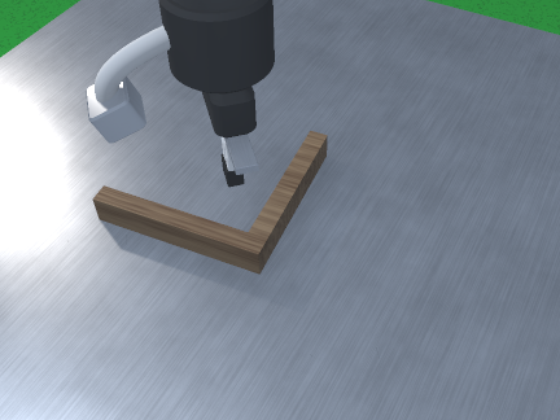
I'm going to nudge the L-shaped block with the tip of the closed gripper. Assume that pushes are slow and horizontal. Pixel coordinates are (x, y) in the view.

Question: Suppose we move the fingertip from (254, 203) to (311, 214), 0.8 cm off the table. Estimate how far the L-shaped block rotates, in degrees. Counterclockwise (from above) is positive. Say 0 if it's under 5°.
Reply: -7
